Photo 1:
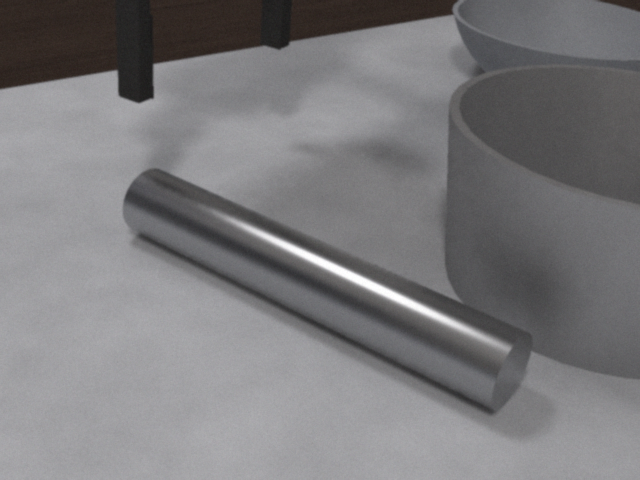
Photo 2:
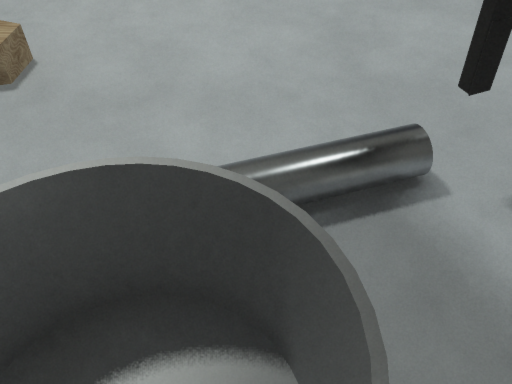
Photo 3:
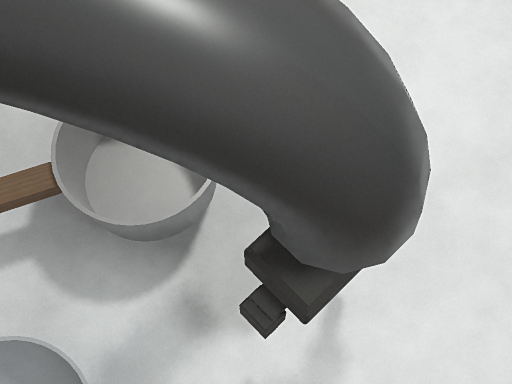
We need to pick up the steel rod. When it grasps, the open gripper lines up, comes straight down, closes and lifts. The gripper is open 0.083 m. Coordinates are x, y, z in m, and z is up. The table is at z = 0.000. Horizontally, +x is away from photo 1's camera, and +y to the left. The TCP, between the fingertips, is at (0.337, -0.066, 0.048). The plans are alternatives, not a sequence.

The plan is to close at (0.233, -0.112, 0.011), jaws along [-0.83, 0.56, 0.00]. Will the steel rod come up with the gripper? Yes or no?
Yes

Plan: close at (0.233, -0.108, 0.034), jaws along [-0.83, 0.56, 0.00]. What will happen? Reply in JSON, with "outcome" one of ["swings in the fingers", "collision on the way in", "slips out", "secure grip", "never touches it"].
{"outcome": "never touches it"}

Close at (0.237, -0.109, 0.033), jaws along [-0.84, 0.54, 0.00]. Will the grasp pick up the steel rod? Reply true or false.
false
